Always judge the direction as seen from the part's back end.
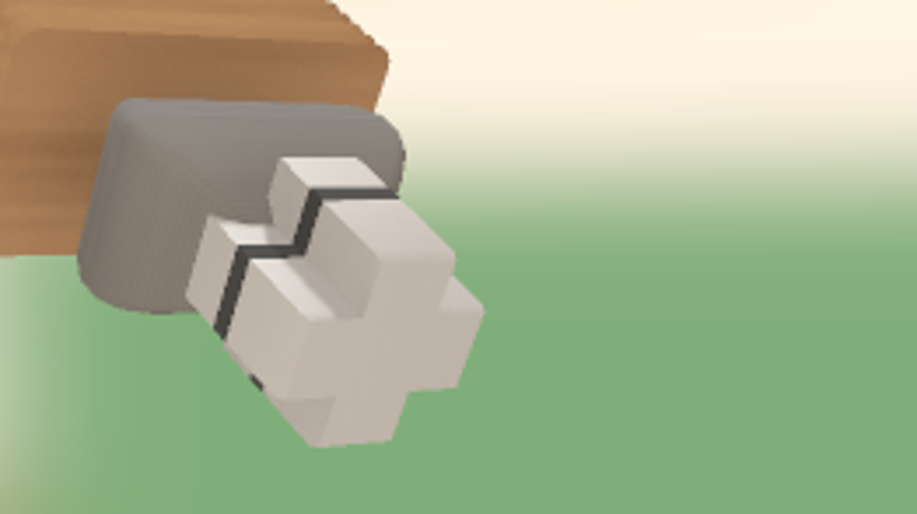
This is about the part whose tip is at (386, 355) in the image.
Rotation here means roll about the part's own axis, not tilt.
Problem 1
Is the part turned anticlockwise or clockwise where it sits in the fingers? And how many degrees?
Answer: 20.6 degrees clockwise
